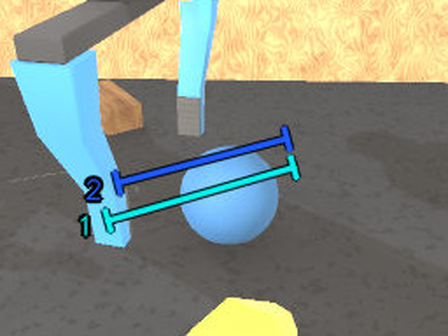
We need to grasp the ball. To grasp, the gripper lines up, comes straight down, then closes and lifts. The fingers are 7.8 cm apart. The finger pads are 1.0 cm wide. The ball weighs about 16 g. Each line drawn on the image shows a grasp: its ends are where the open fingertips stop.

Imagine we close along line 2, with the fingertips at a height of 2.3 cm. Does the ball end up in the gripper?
No.
